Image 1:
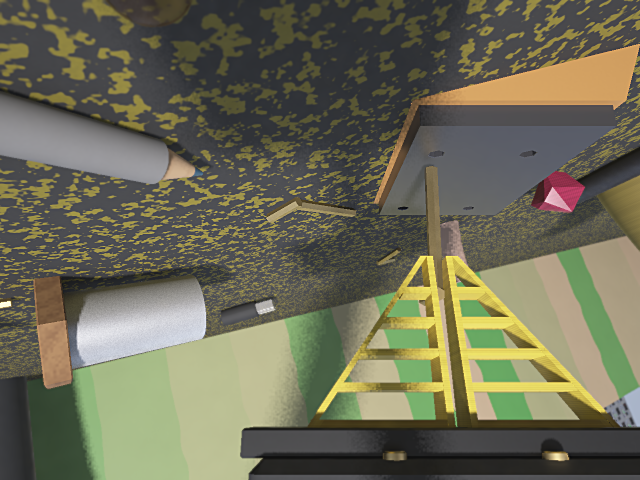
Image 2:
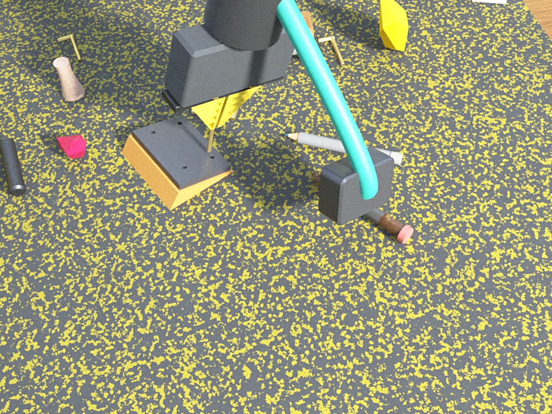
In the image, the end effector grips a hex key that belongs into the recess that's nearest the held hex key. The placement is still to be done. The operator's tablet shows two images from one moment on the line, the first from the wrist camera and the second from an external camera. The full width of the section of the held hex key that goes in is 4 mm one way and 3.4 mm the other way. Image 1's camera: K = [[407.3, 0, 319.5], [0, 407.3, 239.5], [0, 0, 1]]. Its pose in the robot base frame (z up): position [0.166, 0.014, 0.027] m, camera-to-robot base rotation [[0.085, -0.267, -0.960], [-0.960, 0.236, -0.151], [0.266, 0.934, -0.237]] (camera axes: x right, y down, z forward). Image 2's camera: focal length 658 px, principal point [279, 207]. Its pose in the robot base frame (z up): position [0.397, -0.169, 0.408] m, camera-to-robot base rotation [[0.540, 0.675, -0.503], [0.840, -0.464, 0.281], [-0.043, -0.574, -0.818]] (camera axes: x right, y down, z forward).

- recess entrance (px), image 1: [436, 154]
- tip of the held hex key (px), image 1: [430, 168]
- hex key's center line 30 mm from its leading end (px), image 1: [435, 264]
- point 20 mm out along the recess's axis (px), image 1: [441, 219]
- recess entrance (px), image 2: [211, 156]
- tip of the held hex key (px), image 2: [208, 151]
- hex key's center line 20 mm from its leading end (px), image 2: [211, 132]
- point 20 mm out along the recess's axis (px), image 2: [214, 138]
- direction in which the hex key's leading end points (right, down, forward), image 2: [-0.19, 0.70, 0.69]
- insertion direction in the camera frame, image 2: [-0.17, 0.69, 0.70]
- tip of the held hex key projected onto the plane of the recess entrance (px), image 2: [208, 152]
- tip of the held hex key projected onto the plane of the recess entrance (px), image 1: [430, 162]
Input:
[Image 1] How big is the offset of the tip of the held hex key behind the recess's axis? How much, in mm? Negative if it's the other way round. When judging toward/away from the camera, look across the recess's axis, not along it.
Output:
+5
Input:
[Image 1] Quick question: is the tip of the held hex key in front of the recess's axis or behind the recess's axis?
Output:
behind
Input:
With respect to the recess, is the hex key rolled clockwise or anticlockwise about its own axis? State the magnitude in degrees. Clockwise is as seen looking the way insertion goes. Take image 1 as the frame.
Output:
Unclear from this view: somewhere between 9° clockwise and 26° anticlockwise. I'd look again from closer, or from another side.
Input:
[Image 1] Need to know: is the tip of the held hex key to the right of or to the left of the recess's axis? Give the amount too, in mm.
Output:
left, 2 mm
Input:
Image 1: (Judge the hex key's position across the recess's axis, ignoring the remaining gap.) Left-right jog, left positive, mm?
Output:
-2 mm
